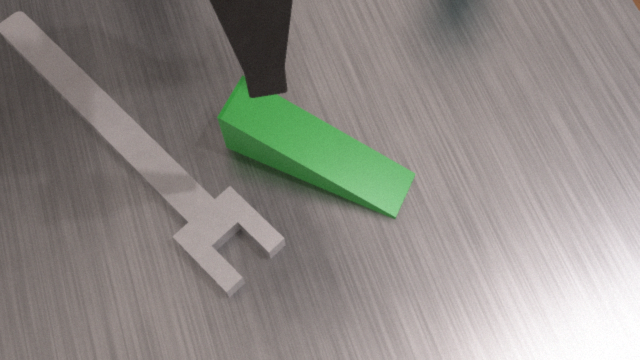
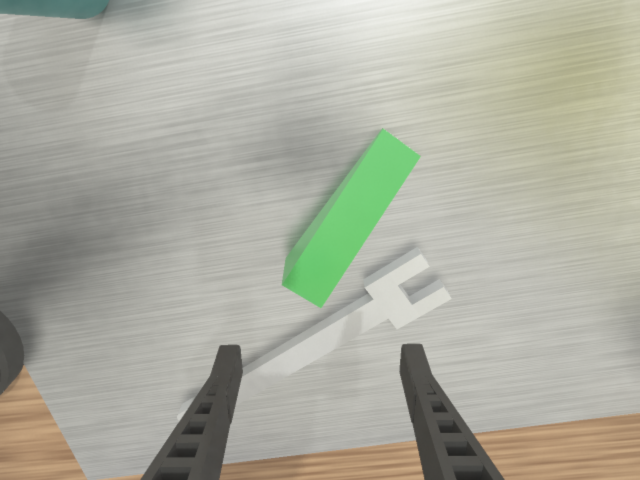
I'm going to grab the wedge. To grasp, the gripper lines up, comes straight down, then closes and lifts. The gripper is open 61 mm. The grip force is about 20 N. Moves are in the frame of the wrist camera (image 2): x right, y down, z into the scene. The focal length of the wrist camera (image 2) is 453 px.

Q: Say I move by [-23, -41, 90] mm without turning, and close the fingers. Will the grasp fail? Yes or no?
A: Yes

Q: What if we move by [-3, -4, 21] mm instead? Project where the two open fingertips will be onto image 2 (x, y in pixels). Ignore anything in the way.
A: [244, 336] and [385, 335]

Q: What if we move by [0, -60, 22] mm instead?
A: [250, 208] and [391, 207]

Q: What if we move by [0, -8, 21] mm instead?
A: [250, 327] and [391, 326]

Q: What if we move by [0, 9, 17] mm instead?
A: [248, 370] and [392, 370]

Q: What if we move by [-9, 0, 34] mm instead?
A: [235, 339] and [367, 338]

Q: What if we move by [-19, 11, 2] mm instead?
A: [193, 387] and [350, 386]

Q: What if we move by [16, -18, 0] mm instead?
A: [282, 313] and [441, 312]

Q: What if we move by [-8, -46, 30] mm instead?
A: [235, 239] and [370, 238]
